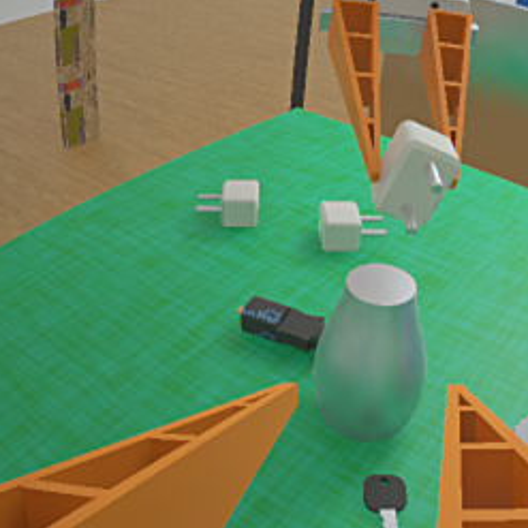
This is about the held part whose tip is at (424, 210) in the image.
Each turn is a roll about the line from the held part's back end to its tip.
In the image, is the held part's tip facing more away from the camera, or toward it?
Toward

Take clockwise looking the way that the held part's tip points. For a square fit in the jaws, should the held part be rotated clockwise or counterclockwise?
Clockwise

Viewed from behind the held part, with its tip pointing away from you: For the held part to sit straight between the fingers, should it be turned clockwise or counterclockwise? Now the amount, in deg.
19° clockwise
